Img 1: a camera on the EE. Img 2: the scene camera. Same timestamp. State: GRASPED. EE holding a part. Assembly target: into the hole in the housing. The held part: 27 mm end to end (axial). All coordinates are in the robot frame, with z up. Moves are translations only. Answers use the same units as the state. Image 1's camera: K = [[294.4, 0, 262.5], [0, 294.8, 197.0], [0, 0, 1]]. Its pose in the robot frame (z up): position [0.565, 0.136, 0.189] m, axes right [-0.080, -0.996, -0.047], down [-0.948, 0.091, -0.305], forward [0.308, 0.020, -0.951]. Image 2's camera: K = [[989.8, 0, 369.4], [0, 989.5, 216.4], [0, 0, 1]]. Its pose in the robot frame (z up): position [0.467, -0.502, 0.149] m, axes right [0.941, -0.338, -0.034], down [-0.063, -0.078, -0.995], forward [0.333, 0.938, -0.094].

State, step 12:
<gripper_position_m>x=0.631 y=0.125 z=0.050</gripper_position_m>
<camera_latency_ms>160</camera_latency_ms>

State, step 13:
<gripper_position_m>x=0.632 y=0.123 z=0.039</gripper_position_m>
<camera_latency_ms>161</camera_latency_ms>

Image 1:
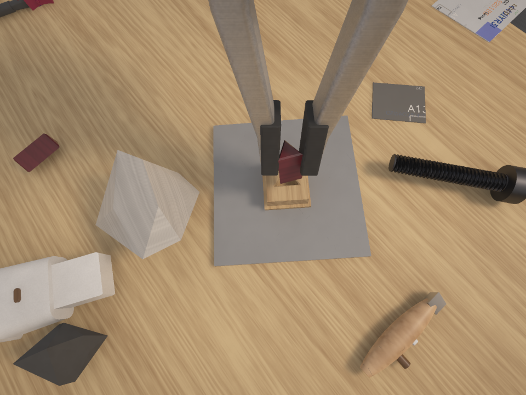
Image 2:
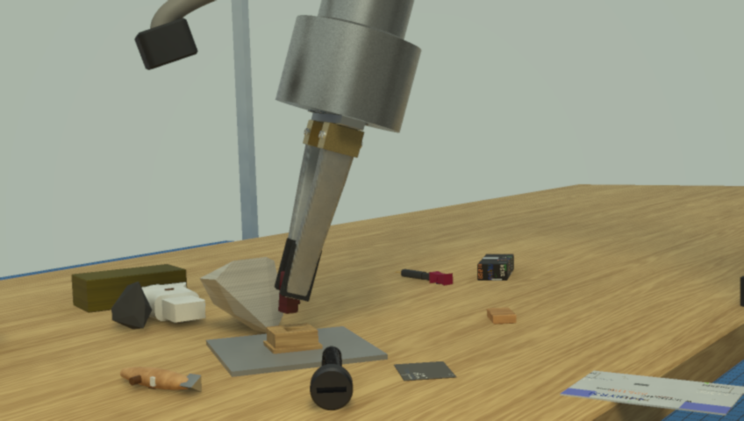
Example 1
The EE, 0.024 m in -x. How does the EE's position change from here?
x=-0.024 y=0.000 z=0.000
